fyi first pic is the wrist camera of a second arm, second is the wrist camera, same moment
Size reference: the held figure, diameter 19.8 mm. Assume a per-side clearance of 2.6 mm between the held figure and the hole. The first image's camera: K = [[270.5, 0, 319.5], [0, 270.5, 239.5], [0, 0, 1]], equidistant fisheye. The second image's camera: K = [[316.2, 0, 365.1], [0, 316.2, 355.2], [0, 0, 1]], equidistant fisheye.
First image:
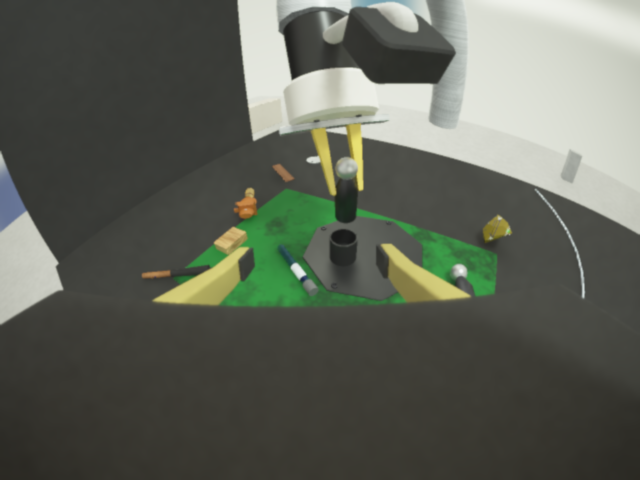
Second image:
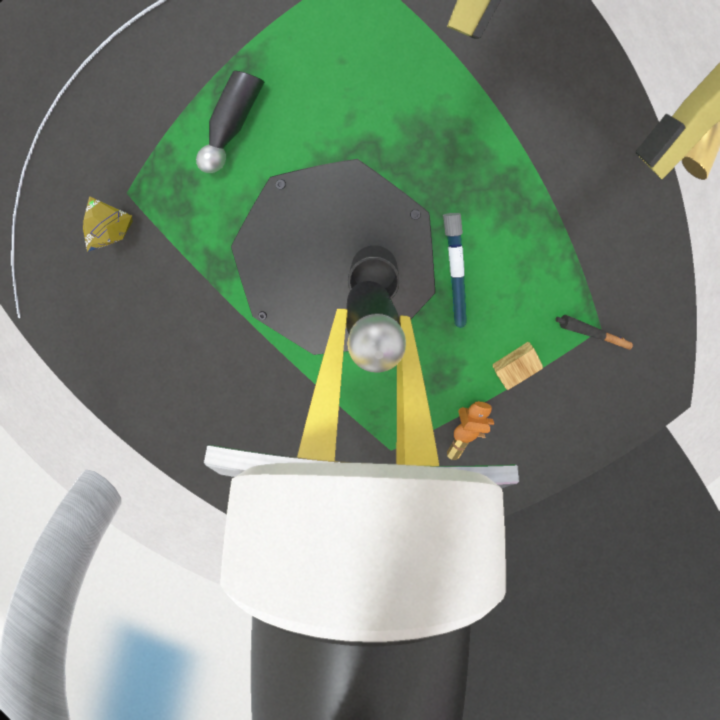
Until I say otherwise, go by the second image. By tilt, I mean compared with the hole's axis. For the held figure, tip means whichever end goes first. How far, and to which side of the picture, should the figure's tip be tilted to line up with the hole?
4° to the right

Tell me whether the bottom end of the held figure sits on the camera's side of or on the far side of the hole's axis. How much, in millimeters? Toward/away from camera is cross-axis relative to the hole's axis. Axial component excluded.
far side, 2 mm

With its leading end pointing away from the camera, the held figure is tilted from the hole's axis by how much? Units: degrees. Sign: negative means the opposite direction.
10

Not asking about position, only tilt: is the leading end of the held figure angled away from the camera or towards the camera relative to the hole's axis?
away
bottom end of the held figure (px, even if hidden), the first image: (345, 215)
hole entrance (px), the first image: (343, 236)
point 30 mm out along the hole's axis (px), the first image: (344, 210)
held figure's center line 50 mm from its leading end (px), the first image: (346, 171)
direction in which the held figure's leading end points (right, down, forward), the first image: [0.05, 0.64, 0.77]
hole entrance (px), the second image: (373, 282)
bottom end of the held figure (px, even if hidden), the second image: (368, 301)
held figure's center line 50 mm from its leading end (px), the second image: (376, 340)
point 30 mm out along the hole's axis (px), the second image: (372, 305)
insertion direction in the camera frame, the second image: [0.04, -0.55, 0.84]
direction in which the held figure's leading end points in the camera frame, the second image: [-0.04, -0.40, 0.92]
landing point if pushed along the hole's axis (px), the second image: (369, 284)
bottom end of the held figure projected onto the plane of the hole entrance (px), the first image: (345, 235)

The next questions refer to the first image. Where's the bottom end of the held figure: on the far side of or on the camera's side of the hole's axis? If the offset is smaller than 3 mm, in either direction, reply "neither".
neither

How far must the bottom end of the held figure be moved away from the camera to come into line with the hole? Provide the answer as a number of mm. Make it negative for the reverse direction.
-2
